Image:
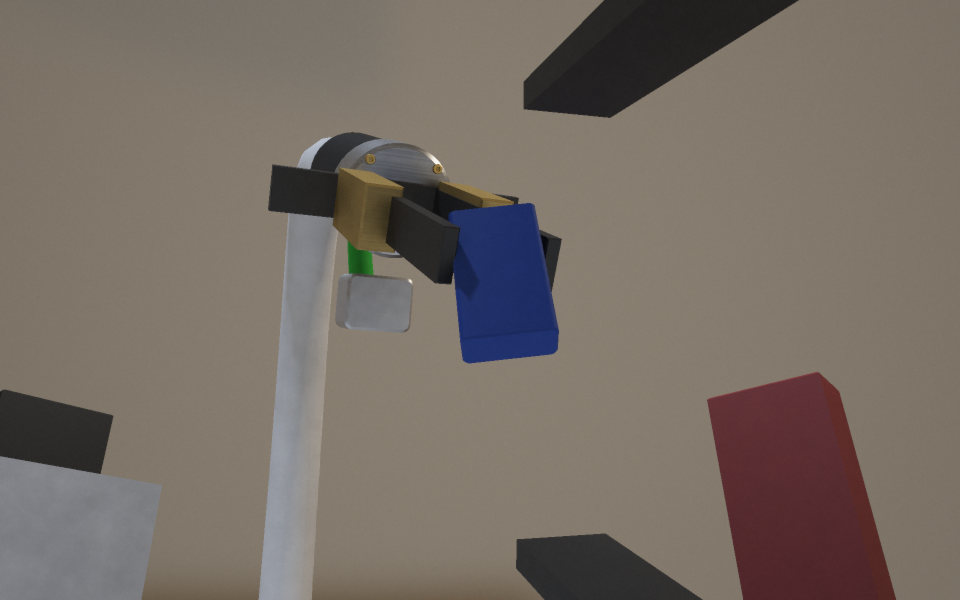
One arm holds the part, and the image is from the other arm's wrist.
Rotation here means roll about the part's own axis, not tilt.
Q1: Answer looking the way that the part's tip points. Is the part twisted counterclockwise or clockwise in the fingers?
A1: clockwise
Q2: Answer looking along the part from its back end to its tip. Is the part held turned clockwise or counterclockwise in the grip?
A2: clockwise
